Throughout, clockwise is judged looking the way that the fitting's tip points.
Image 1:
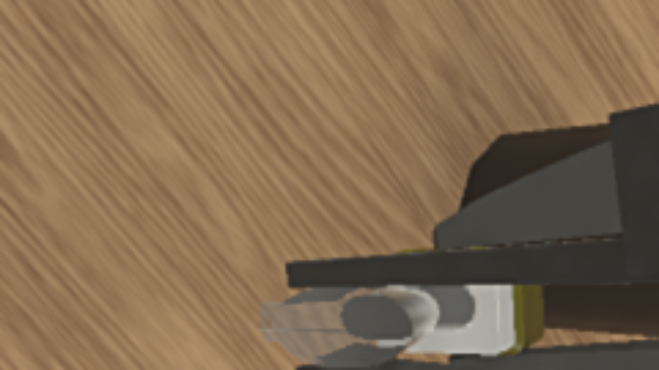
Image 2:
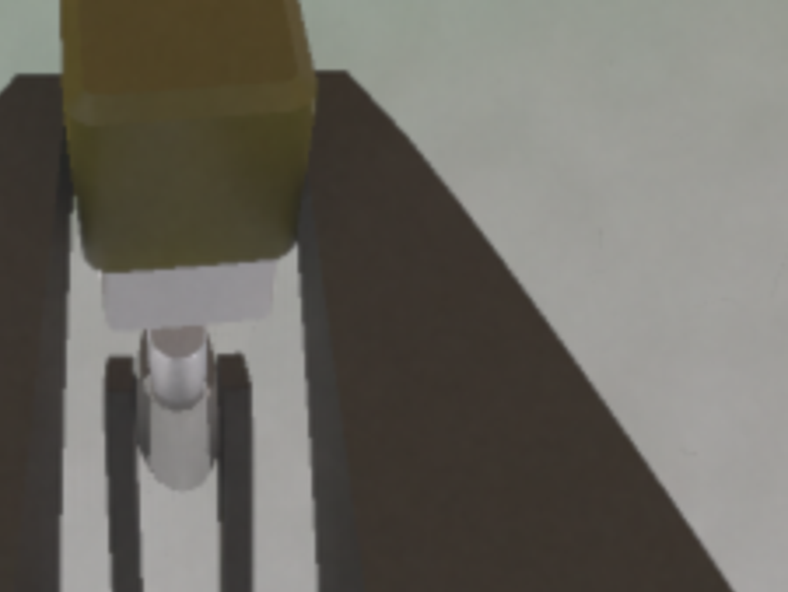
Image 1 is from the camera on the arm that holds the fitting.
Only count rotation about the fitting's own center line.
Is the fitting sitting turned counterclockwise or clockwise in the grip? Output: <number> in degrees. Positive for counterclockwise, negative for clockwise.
-4
